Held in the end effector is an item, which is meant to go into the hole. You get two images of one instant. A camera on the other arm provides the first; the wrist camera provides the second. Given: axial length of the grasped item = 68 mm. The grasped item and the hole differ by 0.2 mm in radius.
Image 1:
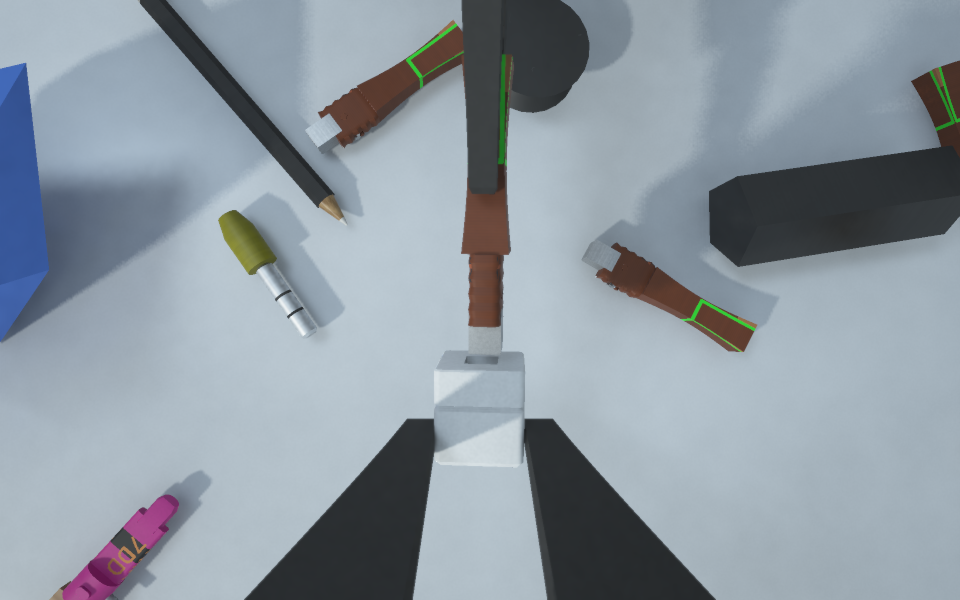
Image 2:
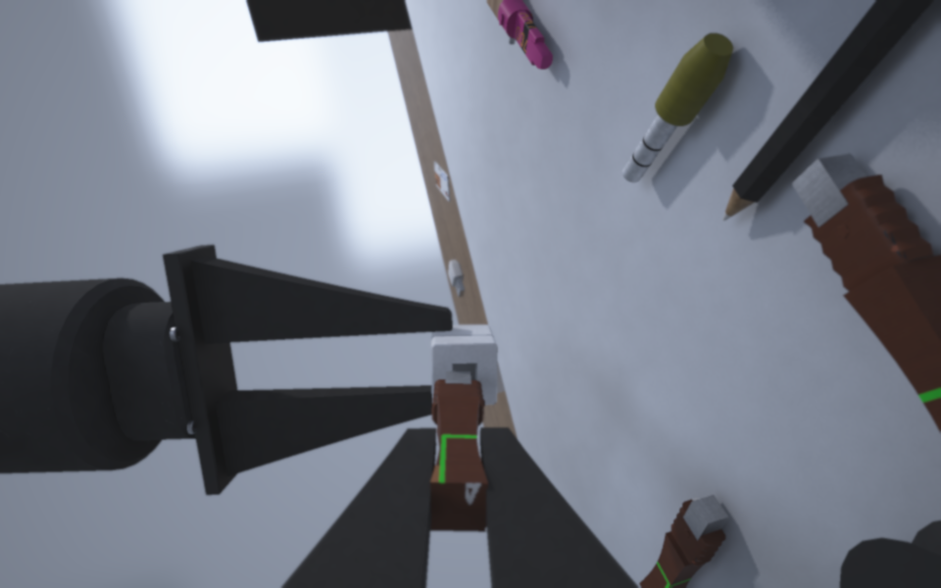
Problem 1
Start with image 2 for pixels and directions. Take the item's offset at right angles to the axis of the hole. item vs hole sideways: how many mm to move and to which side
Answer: 3 mm, right
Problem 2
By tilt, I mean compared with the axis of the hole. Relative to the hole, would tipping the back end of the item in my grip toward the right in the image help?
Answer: Yes
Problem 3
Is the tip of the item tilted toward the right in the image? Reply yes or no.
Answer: yes
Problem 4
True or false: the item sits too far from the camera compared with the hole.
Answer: True
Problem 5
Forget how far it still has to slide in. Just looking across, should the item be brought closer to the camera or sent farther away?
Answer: closer
